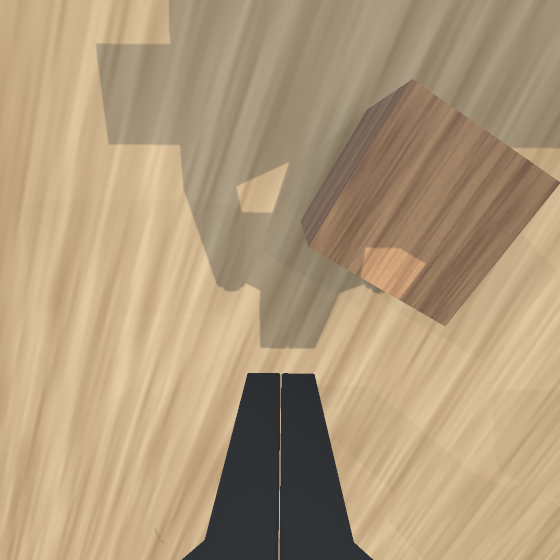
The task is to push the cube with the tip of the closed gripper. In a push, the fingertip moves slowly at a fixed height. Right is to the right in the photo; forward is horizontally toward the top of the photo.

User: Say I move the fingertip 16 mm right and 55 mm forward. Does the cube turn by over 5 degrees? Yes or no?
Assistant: Yes
